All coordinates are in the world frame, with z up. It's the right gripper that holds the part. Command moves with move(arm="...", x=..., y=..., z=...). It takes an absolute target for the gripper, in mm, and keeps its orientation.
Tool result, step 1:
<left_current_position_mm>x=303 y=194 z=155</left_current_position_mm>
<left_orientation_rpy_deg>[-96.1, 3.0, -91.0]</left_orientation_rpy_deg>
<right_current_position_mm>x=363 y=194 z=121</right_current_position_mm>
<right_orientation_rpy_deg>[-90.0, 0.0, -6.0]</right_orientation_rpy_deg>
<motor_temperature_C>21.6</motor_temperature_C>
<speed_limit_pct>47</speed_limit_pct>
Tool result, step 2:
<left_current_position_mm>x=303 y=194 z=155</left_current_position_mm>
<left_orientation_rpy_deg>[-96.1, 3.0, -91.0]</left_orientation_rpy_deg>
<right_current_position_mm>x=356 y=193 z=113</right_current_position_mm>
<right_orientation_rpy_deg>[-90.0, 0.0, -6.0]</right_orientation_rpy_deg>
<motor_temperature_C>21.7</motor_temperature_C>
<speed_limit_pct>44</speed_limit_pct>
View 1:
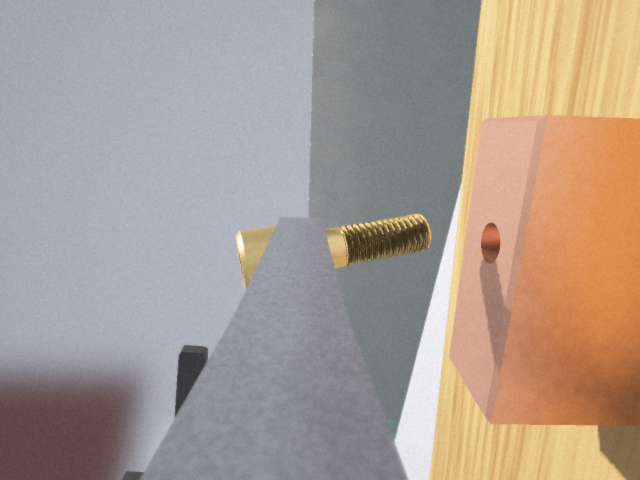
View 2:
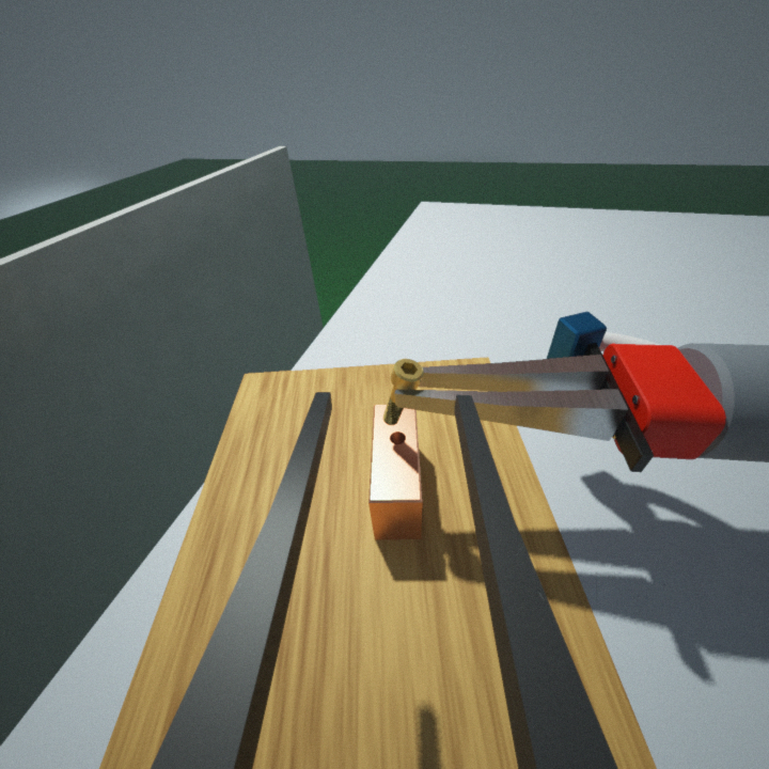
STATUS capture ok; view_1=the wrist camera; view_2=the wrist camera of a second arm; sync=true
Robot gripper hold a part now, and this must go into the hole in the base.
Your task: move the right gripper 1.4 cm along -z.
move(arm="right", x=356, y=193, z=99)
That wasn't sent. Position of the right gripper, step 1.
x=363 y=194 z=121
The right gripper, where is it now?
x=356 y=193 z=113
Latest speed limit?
44%
